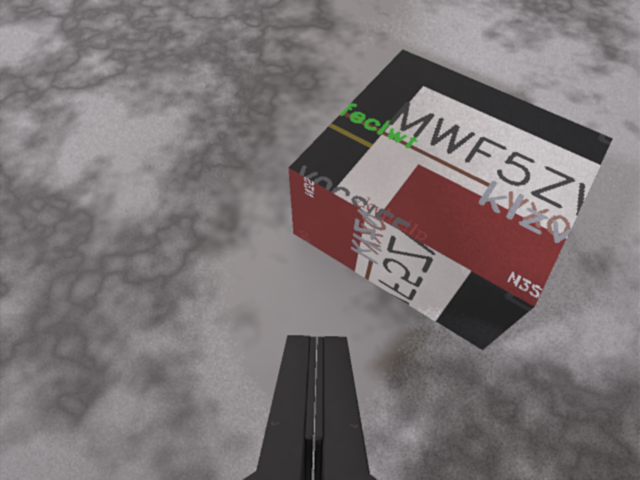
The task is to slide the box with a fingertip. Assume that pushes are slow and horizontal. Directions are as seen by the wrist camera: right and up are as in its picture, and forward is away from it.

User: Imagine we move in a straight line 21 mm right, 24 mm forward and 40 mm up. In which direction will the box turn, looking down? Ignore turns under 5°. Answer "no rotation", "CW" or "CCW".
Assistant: CW
